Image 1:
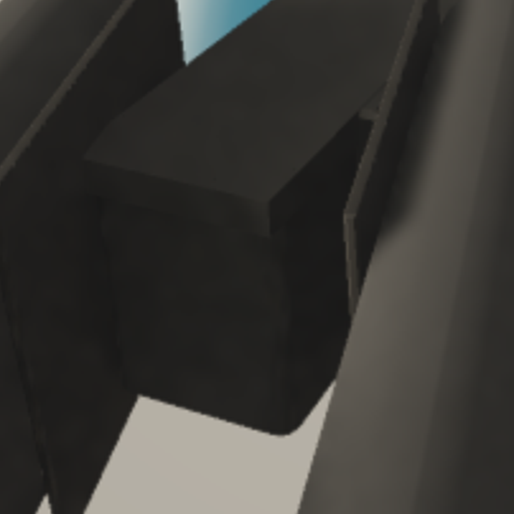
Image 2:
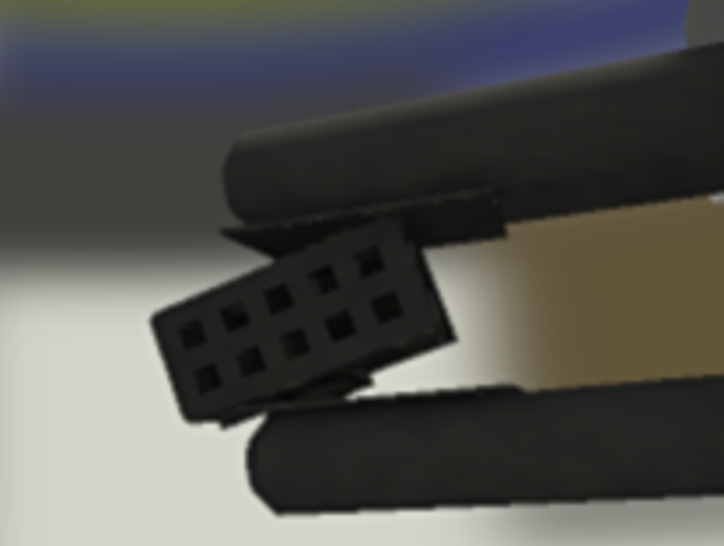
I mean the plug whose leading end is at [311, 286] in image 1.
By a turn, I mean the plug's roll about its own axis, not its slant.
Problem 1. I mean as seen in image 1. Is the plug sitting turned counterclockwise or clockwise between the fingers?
Clockwise
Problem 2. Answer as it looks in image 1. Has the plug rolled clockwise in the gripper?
Yes
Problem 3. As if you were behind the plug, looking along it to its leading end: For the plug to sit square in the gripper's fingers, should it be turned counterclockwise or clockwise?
Counterclockwise
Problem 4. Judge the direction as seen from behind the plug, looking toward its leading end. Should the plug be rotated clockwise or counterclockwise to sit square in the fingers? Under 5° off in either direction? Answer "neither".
Counterclockwise
